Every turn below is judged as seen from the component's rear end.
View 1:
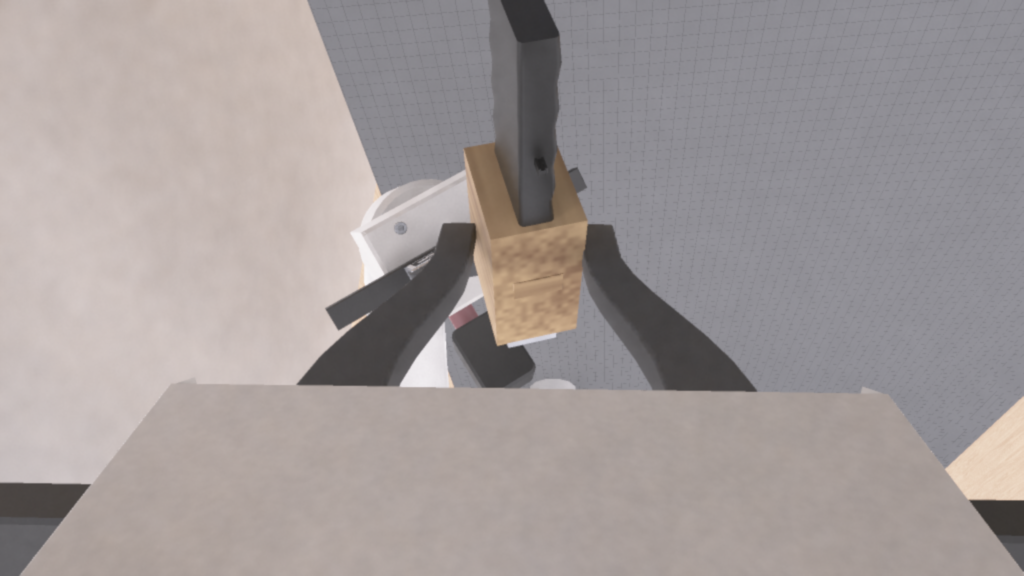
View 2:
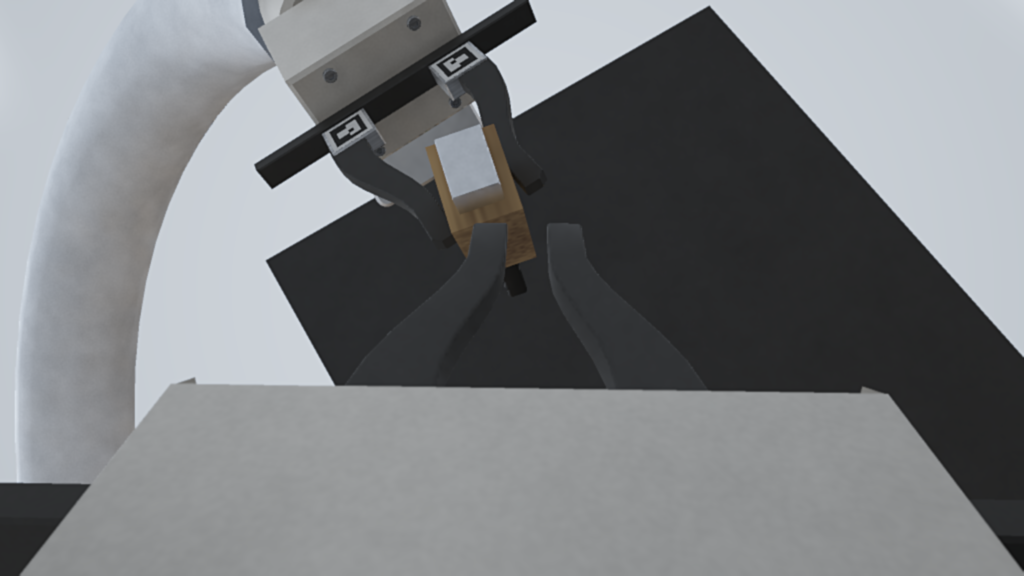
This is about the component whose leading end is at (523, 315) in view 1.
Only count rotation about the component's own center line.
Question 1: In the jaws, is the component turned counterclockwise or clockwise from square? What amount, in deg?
15° counterclockwise
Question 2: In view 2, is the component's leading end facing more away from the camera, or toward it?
toward
